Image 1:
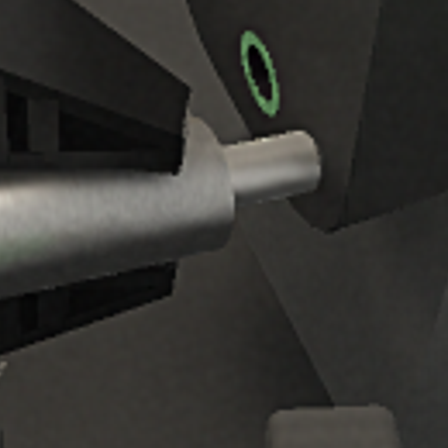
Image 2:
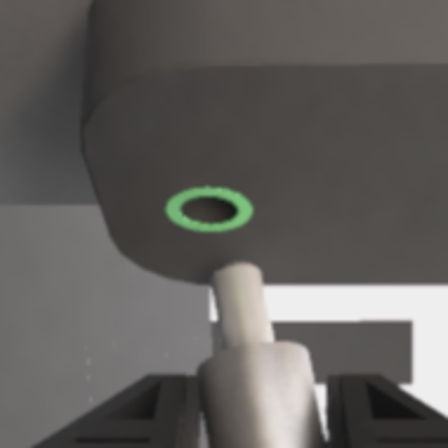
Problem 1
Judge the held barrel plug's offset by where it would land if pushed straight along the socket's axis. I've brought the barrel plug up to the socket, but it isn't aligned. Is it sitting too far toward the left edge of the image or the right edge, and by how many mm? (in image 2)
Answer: The right edge, 2.6 mm
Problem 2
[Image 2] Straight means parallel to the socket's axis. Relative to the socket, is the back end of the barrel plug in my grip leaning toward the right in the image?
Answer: Yes
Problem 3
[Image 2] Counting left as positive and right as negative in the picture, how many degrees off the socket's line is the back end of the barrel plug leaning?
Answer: -10°
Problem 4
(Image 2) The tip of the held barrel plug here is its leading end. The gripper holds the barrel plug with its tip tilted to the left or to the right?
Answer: The tip is tilted to the left.
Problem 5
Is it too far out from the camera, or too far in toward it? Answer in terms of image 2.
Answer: Too far out from the camera, 12.0 mm.
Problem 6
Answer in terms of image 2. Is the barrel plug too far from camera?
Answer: Yes
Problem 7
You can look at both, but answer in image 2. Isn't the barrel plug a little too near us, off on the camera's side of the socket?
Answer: No
